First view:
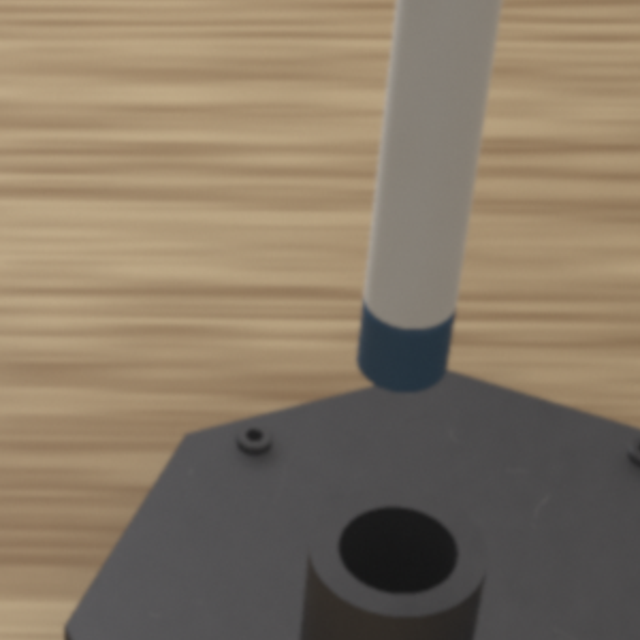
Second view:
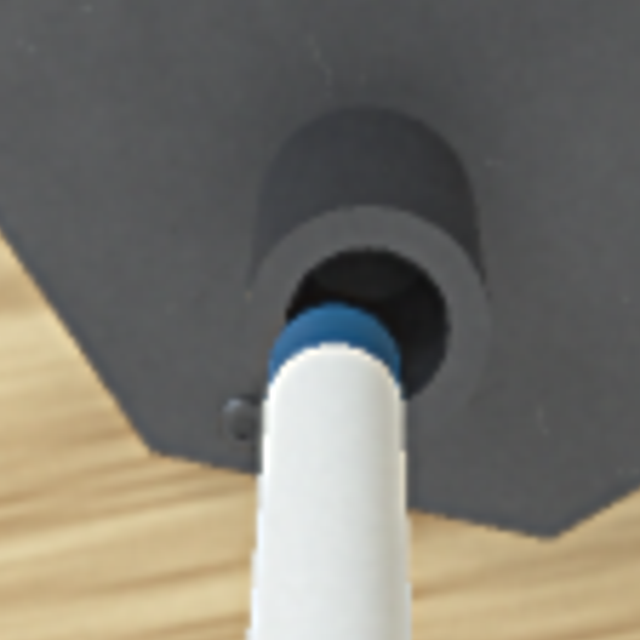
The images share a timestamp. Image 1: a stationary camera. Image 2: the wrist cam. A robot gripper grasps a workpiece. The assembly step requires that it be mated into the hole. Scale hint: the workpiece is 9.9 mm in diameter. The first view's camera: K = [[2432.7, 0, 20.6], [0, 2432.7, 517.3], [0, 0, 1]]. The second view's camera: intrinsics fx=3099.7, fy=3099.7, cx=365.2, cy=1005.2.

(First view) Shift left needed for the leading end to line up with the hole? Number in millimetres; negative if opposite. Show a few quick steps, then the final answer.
Leading end at (401, 367), hole at (398, 549)
Gap along the axis ≈ 24.4 mm
Pushed straight in, it lands at (381, 520)
Its miss has a component of 20.6 px left
Scale that way ≈ 8.71 px/mm
Offset = 20.6 / 8.71 = 2.4 mm
Answer: -2.4

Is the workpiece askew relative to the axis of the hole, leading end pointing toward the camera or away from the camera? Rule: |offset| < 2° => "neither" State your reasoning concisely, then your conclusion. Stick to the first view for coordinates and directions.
If it were straight, the workpiece would be seen about 47° from end-on
It's seen about 46° from end-on
Its tail end leans 47 - 46 = 1° toward the camera, so its leading end points away from the camera
Answer: neither

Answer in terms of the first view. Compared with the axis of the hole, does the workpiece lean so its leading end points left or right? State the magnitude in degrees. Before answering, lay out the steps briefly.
Leading end at (401, 367)
30 mm back along its center line: (429, 152)
If it were straight, that would be at (429, 149)
The difference has a component of 0.2 px right
At about 10.07 px/mm, that's 0.2 / 10.07 = 0.0 mm
Its tail end leans asin(0.0 / 30) = 0° that way
Answer: 0°

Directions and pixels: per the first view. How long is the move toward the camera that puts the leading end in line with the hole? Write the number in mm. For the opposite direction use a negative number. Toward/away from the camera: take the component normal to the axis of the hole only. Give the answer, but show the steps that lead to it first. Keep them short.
The first view: leading end at (401, 367), hole at (398, 549)
The second view: leading end at (335, 366), hole at (367, 329)
Let g be the gap along the axis, d the offset away from the first view's camera, and s the offset to the right in the first view
s ≈ -2.4 mm
In the first view it looks 19.8 mm out along the axis: 0.68 g + 0.73 d = 19.8
In the second view it looks 2.7 mm out along the axis: 0.28 g - 0.96 d - 0.02 s = 2.7
Solving: g = 24.4 mm, d = 4.4 mm
Answer: 4.4
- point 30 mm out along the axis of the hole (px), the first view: (424, 359)
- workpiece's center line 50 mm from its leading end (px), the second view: (331, 621)
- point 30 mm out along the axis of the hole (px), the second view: (368, 444)
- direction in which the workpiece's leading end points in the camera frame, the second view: [0.00, -0.49, 0.87]
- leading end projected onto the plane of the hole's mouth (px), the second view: (336, 279)

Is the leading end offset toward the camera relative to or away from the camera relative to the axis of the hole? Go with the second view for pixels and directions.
toward

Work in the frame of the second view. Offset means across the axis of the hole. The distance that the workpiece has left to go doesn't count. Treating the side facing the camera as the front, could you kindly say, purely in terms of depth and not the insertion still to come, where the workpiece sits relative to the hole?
In front of it
